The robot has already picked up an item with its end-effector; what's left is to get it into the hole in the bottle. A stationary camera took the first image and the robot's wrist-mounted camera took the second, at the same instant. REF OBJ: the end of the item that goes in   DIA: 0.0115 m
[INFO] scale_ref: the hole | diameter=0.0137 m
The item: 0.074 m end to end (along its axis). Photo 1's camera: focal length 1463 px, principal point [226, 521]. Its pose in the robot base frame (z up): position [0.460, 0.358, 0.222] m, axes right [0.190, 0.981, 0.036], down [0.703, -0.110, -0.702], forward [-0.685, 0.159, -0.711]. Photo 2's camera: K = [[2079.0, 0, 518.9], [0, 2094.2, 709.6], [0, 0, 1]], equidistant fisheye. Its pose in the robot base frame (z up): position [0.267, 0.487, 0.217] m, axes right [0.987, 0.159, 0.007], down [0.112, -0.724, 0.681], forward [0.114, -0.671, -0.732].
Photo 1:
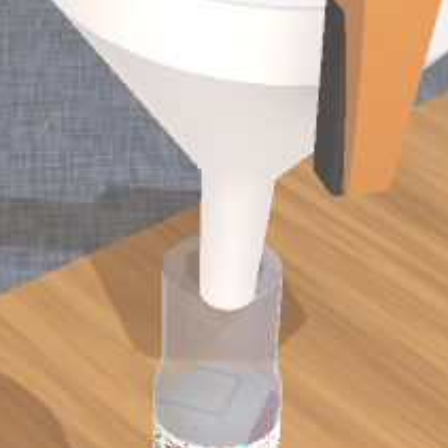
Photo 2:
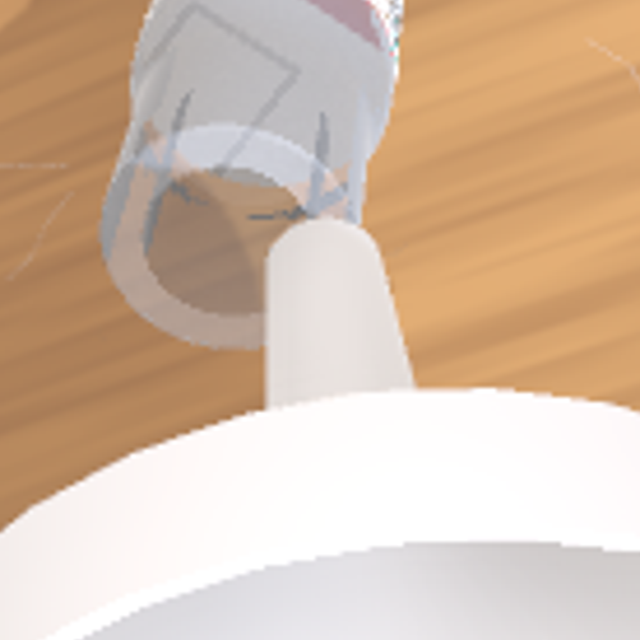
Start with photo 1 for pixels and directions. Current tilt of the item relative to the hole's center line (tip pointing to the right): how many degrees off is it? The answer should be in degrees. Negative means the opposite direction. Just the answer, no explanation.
-3
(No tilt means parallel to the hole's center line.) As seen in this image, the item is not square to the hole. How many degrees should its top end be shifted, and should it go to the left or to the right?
3 degrees, to the left
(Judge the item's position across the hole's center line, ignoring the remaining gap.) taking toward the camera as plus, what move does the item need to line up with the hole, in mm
-8 mm
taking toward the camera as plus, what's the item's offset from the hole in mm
+8 mm
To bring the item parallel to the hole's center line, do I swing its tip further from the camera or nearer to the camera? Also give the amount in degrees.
Nearer, 7 deg
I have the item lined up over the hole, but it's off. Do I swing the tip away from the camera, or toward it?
Toward the camera.
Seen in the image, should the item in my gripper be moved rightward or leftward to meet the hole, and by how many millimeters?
Leftward, 1 mm
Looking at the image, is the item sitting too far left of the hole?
No
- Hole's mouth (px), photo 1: [222, 265]
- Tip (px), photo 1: [226, 290]
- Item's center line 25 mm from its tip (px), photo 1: [239, 171]
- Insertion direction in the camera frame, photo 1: [-0.04, 0.70, 0.71]
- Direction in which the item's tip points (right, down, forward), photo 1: [-0.08, 0.60, 0.79]
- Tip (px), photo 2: [323, 268]
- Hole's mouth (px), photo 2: [227, 242]
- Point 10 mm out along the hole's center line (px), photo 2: [213, 309]
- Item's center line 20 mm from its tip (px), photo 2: [342, 412]
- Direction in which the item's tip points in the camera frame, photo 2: [-0.14, -0.68, 0.72]
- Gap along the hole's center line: 1 mm
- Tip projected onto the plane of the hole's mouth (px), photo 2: [324, 263]
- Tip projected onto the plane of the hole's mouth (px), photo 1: [226, 293]
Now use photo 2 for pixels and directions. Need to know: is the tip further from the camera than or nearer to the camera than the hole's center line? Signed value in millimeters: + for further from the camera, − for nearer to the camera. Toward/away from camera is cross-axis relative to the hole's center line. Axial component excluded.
0
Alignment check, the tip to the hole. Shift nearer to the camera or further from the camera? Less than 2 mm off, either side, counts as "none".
none
